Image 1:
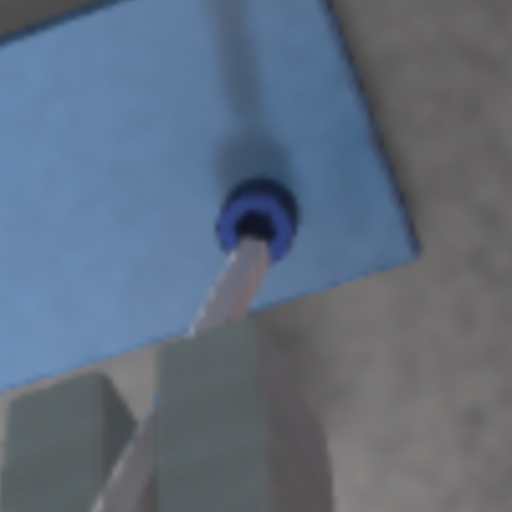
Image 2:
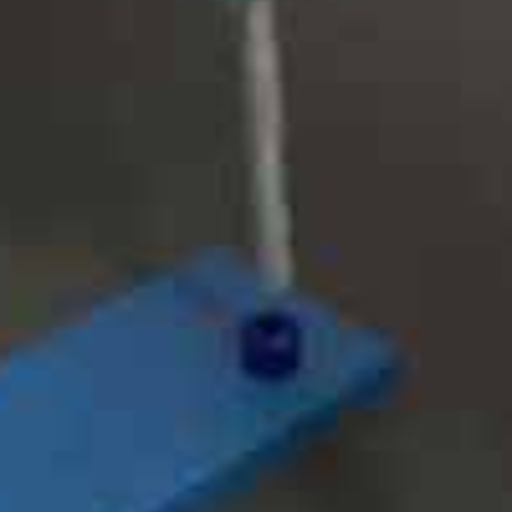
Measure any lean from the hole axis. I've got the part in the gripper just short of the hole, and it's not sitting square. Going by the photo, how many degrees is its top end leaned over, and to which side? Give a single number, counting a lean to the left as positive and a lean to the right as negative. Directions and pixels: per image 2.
2°

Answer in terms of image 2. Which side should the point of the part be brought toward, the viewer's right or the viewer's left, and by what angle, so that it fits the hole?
The viewer's left, 2°

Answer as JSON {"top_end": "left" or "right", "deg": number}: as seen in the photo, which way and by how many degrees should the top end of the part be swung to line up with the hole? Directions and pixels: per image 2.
{"top_end": "right", "deg": 2}
